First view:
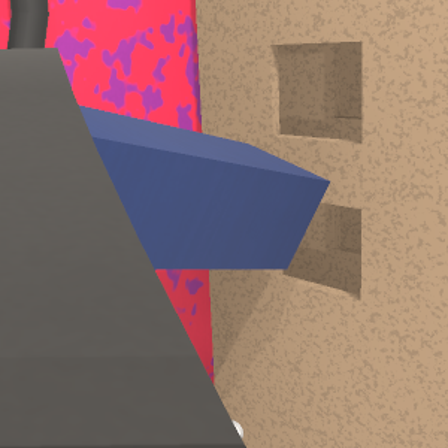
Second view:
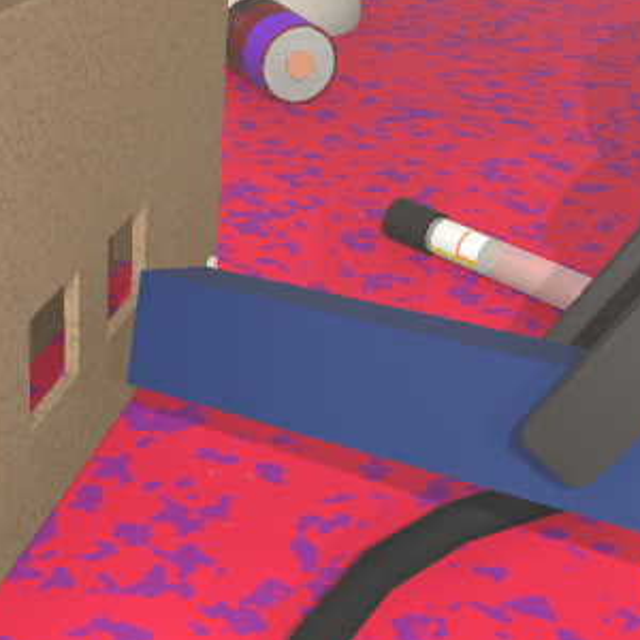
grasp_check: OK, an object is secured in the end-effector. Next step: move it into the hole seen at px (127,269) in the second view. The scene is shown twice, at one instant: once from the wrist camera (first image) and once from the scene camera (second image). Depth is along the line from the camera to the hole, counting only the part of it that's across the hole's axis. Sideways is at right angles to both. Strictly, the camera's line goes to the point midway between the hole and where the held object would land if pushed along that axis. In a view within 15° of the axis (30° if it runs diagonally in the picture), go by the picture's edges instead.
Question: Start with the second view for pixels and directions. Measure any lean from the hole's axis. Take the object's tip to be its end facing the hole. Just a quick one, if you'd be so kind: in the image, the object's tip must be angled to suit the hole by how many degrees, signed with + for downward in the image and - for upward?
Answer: +3°
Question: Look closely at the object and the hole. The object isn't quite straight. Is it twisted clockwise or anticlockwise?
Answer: clockwise
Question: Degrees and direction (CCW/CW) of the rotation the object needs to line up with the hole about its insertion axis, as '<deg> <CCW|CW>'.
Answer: 18 CCW
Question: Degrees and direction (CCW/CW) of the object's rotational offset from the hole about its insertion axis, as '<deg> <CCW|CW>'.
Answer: 18 CW
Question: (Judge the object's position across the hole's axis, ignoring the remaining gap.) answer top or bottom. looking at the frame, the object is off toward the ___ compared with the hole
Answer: bottom
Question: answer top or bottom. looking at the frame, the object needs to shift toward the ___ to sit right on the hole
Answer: top
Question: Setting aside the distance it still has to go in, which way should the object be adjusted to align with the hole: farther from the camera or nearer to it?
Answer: Farther
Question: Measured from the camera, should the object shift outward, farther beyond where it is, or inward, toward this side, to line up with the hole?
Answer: Outward
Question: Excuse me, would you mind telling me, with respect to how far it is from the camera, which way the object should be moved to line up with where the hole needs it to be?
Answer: Farther from the camera
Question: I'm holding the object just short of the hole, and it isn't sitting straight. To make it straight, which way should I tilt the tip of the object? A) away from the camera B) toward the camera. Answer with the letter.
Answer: B
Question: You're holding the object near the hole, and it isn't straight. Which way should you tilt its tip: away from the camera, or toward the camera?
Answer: toward
